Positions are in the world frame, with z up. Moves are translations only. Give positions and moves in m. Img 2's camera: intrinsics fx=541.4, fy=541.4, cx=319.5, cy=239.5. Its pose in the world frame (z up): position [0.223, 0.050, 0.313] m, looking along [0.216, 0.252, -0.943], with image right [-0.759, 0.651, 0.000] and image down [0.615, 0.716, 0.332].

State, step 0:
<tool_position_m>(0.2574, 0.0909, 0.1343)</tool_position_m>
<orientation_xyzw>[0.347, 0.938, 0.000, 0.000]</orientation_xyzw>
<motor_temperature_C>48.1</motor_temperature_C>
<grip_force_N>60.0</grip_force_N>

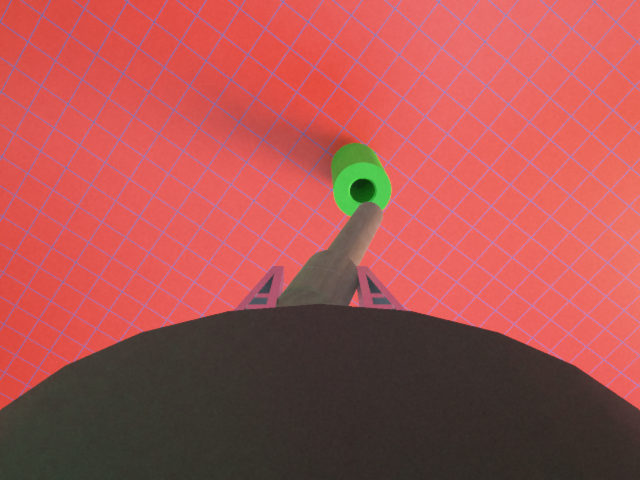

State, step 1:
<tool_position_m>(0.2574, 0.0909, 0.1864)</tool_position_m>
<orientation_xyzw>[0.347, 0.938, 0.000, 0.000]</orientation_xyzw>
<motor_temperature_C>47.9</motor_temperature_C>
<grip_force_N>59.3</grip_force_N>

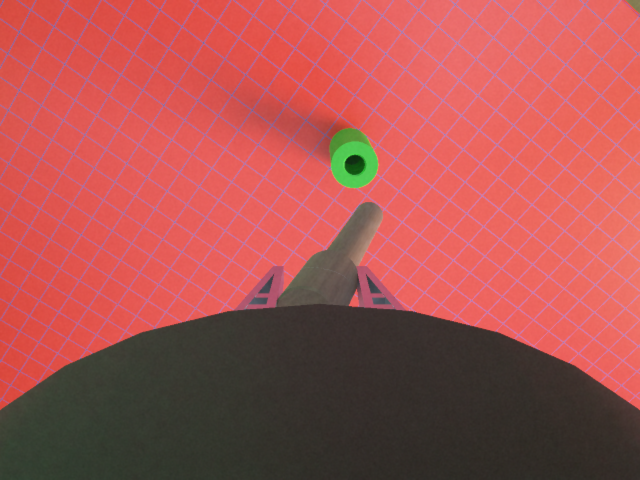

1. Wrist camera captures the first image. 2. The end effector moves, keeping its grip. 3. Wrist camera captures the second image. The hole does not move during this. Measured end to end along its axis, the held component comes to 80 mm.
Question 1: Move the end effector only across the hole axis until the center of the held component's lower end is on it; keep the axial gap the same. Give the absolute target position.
(0.2573, 0.0910, 0.1864)

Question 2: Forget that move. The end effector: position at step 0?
(0.2574, 0.0909, 0.1343)

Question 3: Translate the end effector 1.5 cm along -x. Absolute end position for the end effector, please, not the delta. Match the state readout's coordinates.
(0.2424, 0.0909, 0.1864)
